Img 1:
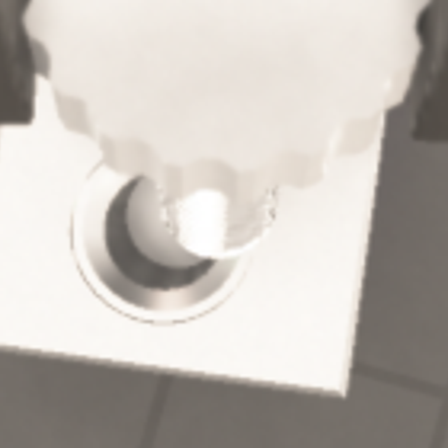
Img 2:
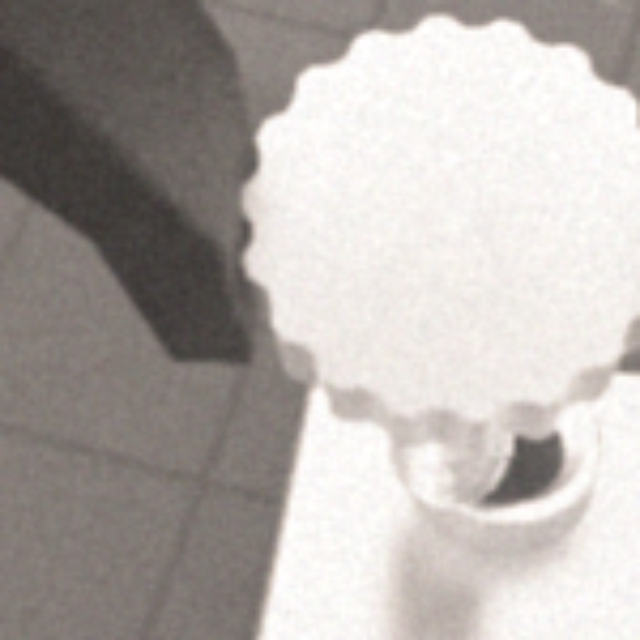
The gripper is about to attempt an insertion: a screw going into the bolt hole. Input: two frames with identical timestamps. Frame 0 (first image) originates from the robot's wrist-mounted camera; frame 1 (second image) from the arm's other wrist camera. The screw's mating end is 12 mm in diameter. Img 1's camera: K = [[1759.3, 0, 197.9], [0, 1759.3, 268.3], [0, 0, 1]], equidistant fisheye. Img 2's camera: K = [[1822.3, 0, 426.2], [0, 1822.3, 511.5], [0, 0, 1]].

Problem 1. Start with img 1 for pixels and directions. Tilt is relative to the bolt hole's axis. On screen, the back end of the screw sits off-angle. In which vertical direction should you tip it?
Down
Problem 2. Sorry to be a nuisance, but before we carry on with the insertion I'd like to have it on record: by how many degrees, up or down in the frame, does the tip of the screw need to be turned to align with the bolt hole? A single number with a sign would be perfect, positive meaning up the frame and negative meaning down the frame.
+19°
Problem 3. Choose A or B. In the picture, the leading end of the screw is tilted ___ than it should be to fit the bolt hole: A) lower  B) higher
A
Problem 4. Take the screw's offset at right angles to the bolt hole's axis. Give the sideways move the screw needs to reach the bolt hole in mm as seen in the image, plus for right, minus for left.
-6 mm
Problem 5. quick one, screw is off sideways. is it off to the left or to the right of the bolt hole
to the right
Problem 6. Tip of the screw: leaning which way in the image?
Left
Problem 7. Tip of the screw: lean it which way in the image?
Right
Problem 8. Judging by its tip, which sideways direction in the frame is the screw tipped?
Left
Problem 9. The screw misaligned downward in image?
No
